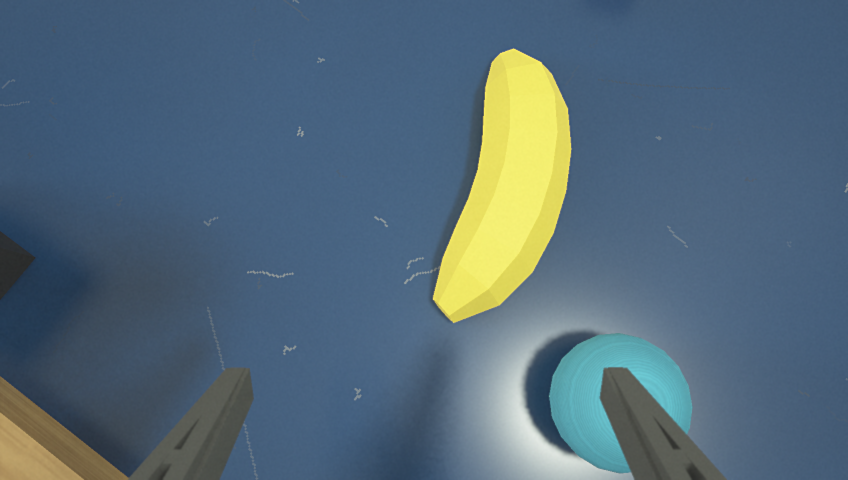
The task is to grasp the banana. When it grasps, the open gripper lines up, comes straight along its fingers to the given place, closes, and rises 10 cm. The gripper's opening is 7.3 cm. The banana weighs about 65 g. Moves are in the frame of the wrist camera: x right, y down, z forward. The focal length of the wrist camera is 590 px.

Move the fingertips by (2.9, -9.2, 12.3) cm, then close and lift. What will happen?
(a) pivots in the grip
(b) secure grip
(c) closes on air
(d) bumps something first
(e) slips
b
